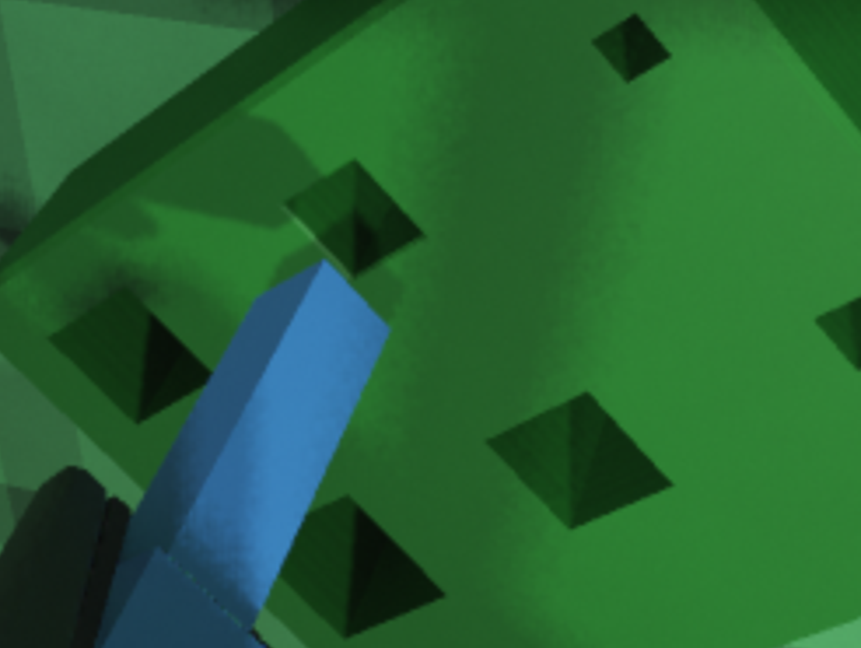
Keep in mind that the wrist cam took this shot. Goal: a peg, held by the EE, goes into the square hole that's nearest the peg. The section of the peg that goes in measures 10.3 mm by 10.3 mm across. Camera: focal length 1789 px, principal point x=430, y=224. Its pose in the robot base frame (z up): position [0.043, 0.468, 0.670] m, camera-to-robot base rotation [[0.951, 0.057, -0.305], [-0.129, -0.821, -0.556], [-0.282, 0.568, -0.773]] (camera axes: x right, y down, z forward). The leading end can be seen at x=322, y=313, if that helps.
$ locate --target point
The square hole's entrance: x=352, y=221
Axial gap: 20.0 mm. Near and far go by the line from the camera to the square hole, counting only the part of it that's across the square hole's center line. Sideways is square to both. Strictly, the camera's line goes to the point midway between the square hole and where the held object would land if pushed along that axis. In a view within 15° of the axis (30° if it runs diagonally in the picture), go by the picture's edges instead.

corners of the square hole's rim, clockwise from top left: x=283, y=206, x=353, y=160, x=423, y=236, x=351, y=278
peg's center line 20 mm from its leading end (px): x=255, y=445
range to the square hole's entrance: 20.2 cm
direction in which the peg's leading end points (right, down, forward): [0.27, -0.58, 0.77]
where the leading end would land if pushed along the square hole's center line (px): x=382, y=204
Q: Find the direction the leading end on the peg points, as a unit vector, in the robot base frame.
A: [-0.01, 0.02, -1.00]
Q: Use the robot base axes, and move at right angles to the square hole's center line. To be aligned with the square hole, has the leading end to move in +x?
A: no
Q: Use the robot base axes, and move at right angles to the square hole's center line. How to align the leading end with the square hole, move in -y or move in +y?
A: -y
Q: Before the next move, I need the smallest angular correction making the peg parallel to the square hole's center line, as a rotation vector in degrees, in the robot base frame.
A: [-1, 0, 0]
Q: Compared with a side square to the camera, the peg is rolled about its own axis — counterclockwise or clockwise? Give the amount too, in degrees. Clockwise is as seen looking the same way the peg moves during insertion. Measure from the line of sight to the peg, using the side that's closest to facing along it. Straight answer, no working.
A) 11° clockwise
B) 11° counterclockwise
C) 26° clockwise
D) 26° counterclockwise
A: C
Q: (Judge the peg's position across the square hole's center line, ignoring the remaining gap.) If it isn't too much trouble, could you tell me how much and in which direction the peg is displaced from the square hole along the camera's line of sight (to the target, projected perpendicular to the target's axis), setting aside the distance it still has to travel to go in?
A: 4 mm toward the camera
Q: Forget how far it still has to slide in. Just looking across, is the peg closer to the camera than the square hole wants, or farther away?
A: closer
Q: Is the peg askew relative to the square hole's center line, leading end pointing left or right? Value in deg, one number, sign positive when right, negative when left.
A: -1
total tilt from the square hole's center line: 1°
